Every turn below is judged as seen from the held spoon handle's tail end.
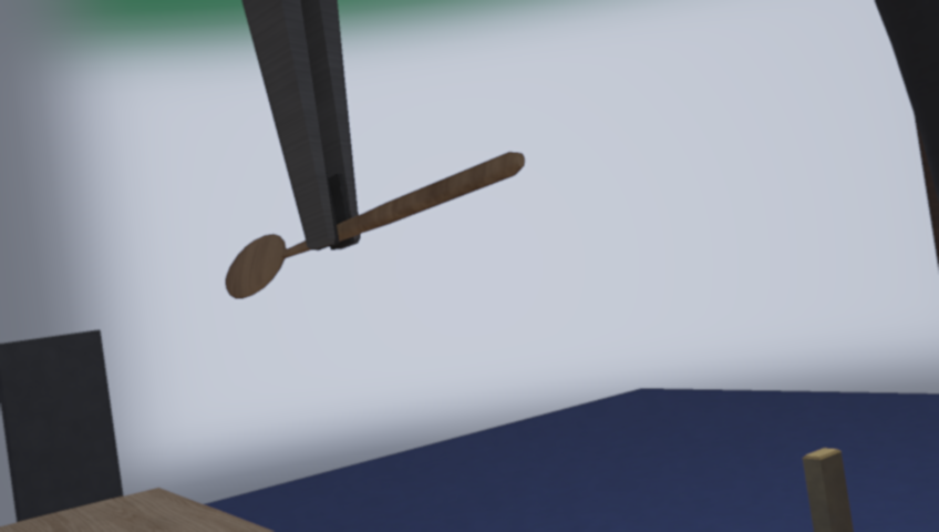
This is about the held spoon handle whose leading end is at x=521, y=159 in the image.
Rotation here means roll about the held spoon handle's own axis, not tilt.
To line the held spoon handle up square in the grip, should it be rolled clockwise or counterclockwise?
clockwise

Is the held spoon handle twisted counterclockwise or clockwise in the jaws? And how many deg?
counterclockwise, 24°
